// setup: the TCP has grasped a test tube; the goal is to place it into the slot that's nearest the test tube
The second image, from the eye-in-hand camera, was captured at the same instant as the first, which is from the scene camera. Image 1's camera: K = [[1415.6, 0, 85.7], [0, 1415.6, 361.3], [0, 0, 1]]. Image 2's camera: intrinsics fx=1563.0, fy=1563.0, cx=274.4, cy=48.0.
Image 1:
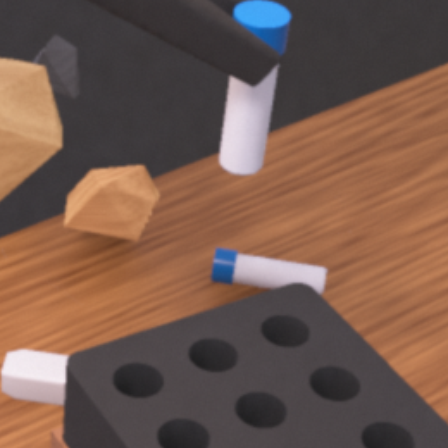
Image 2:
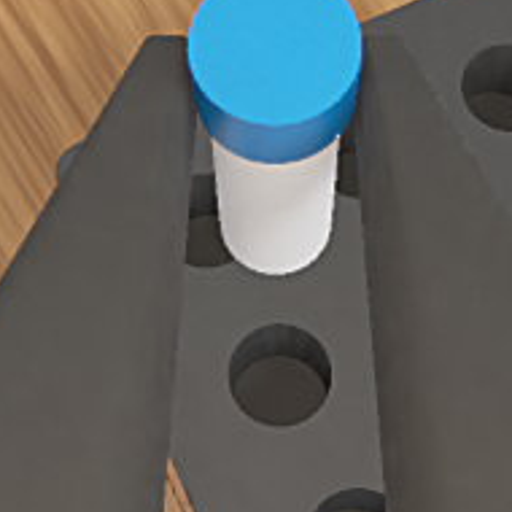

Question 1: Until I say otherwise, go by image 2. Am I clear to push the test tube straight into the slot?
Yes. It's lined up and straight, so push it straight in.
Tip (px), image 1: [240, 164]
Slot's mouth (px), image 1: [213, 355]
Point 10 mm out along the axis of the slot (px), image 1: [216, 332]
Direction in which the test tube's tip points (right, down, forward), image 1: [-0.05, 0.74, 0.67]
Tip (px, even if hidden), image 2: [275, 223]
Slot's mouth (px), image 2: [279, 374]
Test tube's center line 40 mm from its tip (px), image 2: [274, 87]
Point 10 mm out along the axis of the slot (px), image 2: [280, 359]
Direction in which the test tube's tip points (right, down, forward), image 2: [0.00, 0.42, 0.91]
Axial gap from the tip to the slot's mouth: 75.9 mm
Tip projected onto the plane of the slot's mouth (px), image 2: [275, 374]
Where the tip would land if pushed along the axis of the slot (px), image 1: [213, 353]

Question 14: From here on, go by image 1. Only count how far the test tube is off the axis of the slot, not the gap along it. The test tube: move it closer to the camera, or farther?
Closer

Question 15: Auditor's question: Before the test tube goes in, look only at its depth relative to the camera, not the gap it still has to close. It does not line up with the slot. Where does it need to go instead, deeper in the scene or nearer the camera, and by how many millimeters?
Nearer the camera, 0.7 mm
